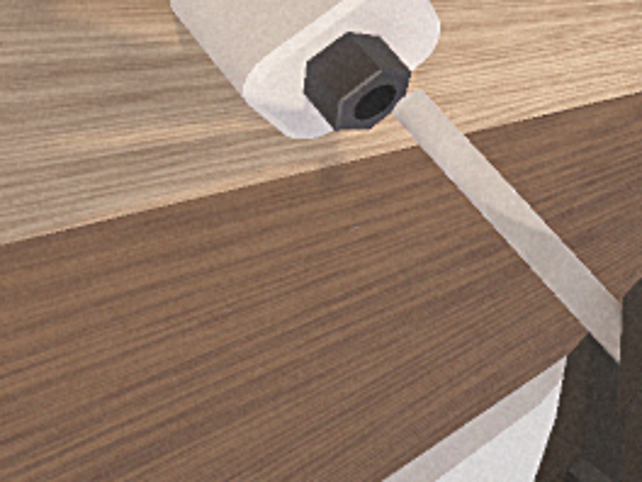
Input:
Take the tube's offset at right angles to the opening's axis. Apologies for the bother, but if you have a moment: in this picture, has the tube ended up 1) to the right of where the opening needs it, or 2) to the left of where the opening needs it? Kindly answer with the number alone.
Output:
1

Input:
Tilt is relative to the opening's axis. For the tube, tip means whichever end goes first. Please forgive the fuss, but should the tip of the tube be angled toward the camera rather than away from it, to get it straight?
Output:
No

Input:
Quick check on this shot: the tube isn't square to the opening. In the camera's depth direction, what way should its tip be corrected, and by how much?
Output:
Away from the camera, 4.7°
